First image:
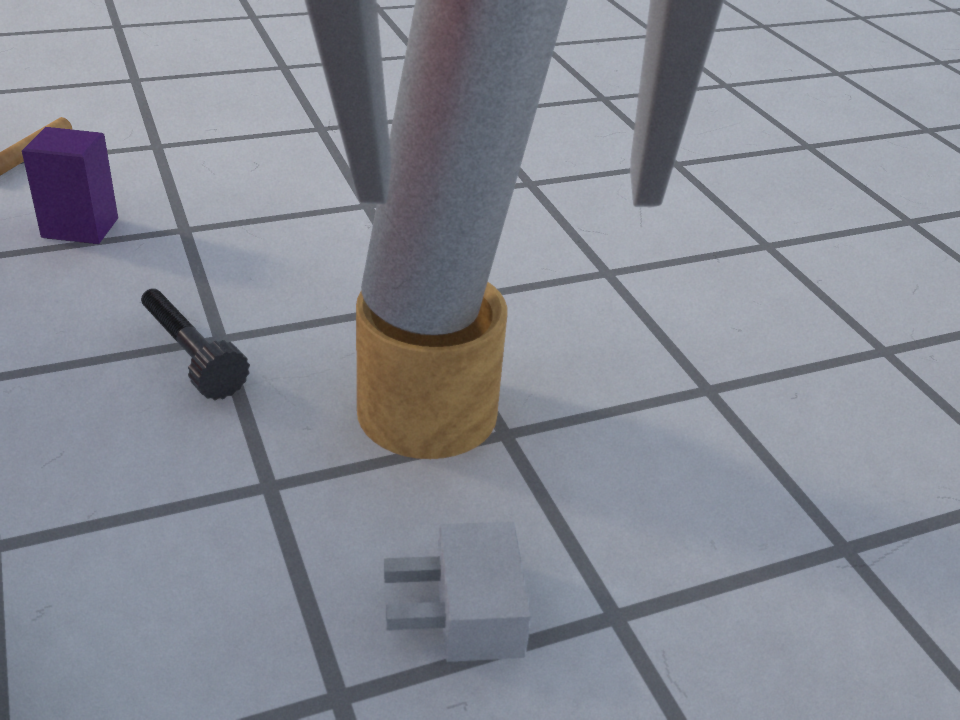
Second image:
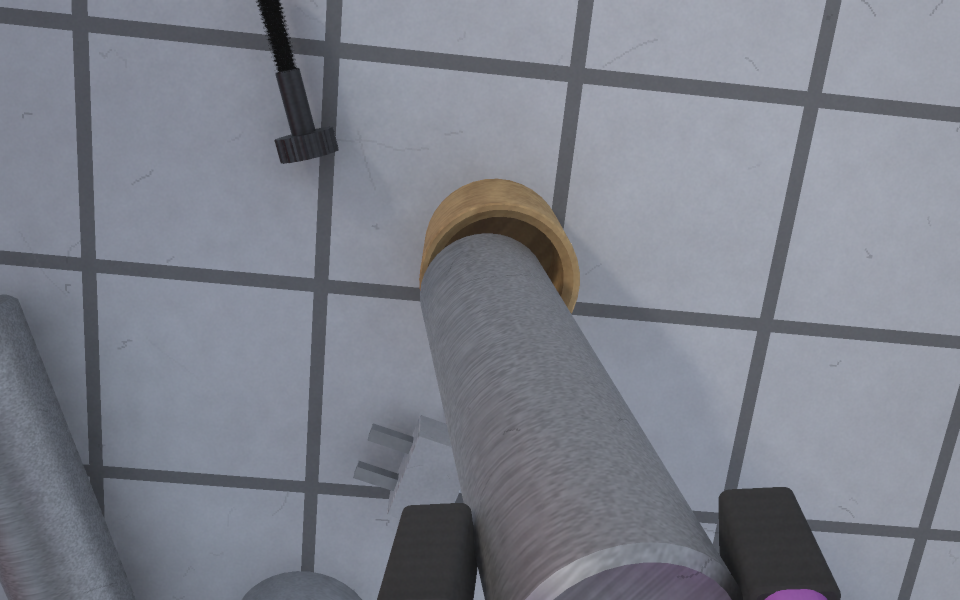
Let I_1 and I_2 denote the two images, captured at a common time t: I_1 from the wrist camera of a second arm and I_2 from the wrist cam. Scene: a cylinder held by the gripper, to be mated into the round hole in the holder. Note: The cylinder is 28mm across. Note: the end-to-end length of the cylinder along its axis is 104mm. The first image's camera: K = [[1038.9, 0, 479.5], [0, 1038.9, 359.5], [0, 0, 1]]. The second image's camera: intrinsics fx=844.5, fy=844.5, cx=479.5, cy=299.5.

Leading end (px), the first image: (419, 300)
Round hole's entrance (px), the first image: (432, 305)
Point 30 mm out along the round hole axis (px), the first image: (437, 193)
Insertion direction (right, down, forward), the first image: [-0.07, 0.79, 0.61]
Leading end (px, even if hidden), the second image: (482, 291)
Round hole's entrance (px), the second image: (499, 282)
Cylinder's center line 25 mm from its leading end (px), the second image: (502, 341)
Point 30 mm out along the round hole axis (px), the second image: (507, 326)
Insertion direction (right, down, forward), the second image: [-0.03, -0.30, 0.95]
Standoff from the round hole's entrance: 3.1 mm
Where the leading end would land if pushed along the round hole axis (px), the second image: (482, 287)
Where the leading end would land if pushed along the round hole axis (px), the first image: (419, 311)
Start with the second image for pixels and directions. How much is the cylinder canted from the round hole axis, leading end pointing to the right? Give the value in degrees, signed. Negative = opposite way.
-6
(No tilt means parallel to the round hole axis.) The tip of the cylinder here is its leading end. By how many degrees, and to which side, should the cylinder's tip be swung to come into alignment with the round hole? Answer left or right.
6 degrees, right
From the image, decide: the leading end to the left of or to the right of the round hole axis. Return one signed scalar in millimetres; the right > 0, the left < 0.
-4.0
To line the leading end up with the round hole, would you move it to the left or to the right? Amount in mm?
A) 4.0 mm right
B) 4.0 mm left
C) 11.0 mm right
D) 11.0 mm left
A
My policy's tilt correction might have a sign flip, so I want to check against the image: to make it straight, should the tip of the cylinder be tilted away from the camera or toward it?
The tip should be tilted away from the camera.
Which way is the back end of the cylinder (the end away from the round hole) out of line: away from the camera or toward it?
Away from the camera
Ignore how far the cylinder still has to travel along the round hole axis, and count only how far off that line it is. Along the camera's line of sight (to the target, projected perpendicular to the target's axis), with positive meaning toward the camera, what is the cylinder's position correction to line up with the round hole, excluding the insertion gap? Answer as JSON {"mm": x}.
{"mm": 0.6}
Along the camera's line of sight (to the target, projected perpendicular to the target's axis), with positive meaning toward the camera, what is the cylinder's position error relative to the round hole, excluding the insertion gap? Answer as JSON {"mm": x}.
{"mm": -0.6}
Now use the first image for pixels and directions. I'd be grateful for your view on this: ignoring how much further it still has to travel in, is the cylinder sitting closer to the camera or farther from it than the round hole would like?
closer
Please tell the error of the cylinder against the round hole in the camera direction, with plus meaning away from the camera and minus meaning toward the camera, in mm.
-2.8 mm
